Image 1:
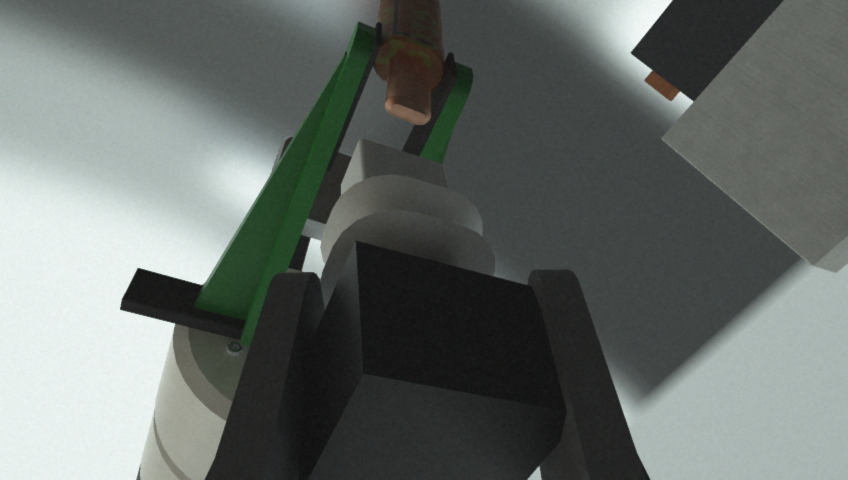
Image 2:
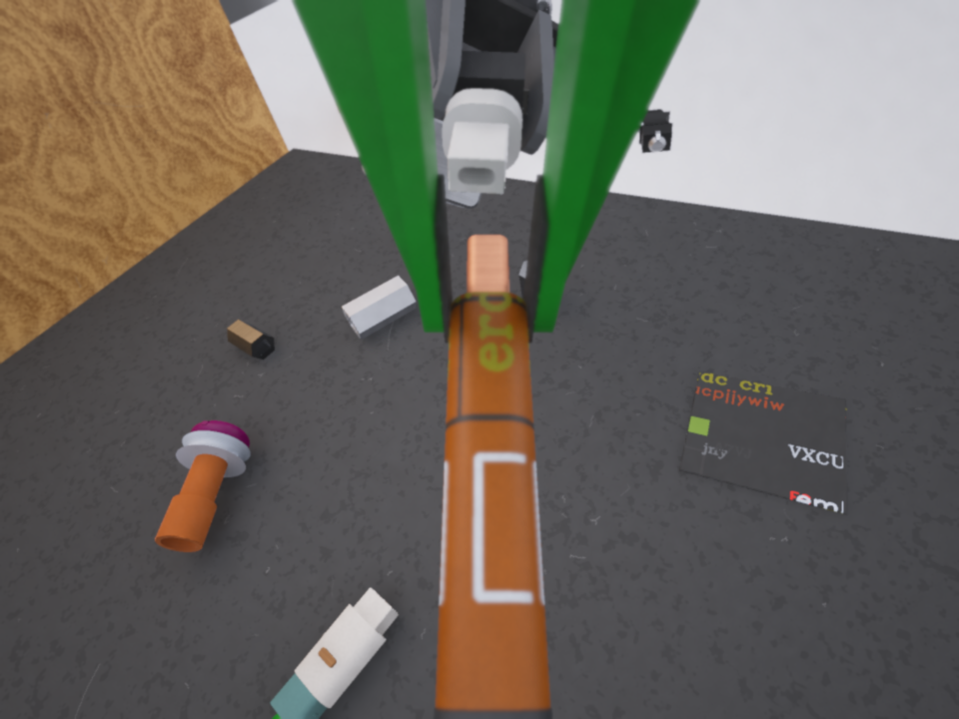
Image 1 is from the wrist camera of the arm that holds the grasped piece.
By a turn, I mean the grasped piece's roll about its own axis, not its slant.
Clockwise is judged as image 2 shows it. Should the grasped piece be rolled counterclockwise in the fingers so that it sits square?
No

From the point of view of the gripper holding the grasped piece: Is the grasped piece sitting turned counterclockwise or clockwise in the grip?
Clockwise
